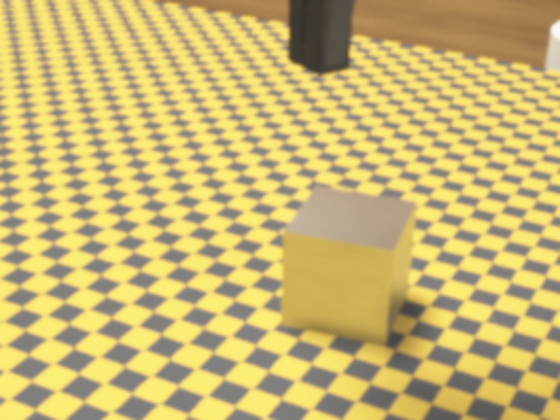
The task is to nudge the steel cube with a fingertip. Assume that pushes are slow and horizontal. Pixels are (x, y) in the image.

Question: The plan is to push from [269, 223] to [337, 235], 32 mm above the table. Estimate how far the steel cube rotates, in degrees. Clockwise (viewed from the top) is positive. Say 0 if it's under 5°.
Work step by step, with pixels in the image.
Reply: In the image, it goes mostly right.
The center of mass is at [349, 263]. Projected to the push's height, it's at [350, 249].
The push's line passes above the center of mass.
Pushing right, above the center of mass, turns it clockwise.
Answer: 22
